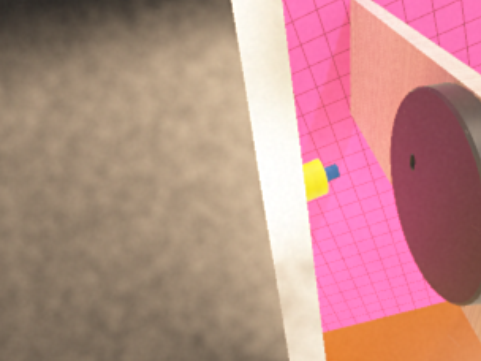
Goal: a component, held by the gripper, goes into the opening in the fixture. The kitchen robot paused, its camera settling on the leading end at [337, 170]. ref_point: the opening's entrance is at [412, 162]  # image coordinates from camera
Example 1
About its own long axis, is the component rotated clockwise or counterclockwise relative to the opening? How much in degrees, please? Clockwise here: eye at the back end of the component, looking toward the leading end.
Hard to tell from this view: probably between 3° clockwise and 44° counterclockwise. A closer look or another angle would help.

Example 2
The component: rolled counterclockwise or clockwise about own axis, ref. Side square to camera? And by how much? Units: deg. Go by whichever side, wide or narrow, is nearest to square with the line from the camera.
Hard to tell from this view: probably between 51° clockwise and 3° clockwise. A closer look or another angle would help.

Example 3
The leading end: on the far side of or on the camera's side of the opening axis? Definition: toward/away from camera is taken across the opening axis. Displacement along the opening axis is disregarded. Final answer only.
Camera's side

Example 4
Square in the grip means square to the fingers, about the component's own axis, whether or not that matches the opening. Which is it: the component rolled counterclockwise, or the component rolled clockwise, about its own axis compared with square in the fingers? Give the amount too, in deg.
Unclear from this view: probably between 27° clockwise and 20° counterclockwise. I'd look again from closer, or from another side.

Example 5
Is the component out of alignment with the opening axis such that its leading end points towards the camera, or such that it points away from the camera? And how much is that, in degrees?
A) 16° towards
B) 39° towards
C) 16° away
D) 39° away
C

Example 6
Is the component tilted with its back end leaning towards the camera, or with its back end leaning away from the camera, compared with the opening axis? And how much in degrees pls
Towards, 16°

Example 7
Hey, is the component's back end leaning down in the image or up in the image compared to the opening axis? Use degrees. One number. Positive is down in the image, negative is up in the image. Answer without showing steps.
13

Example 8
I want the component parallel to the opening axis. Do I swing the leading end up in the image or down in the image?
Down

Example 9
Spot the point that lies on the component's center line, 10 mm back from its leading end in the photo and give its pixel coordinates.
[312, 180]

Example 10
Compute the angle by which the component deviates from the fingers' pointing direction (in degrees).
73°

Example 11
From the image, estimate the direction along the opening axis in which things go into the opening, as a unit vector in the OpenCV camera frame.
[0.98, -0.14, -0.11]

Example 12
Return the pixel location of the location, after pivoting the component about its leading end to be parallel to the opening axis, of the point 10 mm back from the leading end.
[308, 174]

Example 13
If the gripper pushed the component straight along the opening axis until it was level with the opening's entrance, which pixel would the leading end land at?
[419, 158]

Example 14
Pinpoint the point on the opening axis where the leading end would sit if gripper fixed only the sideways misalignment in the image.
[334, 173]
